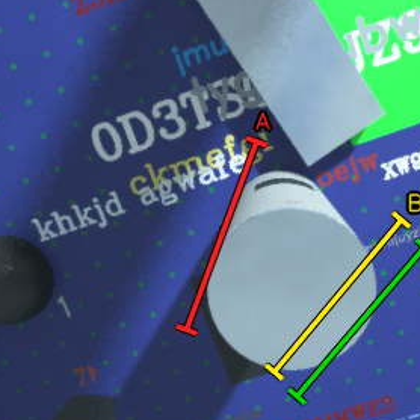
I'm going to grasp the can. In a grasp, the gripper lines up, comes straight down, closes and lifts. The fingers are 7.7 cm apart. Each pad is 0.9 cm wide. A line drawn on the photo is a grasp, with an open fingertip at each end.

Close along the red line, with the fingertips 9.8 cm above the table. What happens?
It slips out as the fingers close.
